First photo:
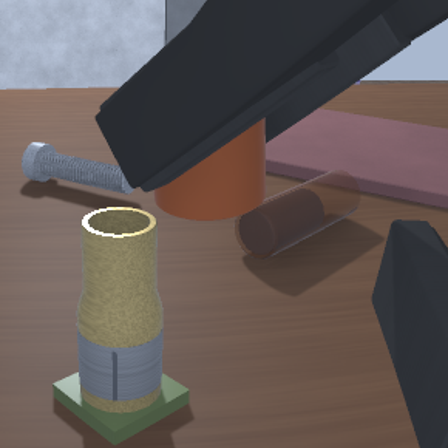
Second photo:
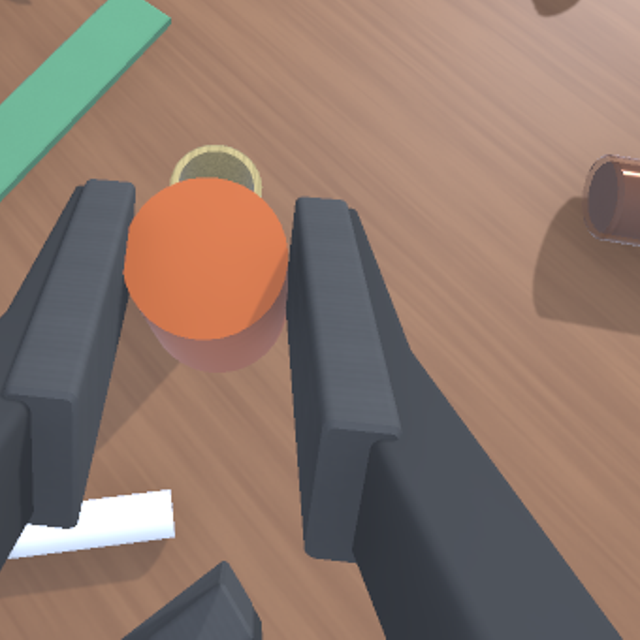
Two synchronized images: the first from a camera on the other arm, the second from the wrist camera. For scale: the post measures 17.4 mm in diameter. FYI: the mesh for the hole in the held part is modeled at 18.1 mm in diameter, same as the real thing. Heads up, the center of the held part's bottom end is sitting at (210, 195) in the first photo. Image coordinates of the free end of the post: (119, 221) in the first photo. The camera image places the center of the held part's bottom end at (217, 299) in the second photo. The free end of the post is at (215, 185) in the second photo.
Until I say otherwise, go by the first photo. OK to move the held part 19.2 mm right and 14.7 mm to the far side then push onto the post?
Not yet. That move goes the wrong way. Swing the held part's top 4.7° right and 4.2° to the far side, pivoting on its lower end. Shift the held part 19.2 mm left and 14.7 mm to the far side. Then guide it straight on.
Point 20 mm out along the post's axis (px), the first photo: (118, 136)
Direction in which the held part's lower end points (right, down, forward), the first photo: [0.09, 0.95, 0.31]
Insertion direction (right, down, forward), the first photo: [0.01, 0.97, 0.24]
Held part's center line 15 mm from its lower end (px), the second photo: (208, 270)
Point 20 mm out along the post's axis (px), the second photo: (219, 140)
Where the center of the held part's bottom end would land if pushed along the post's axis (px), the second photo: (215, 317)
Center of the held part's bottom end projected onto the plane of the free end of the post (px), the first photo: (207, 251)
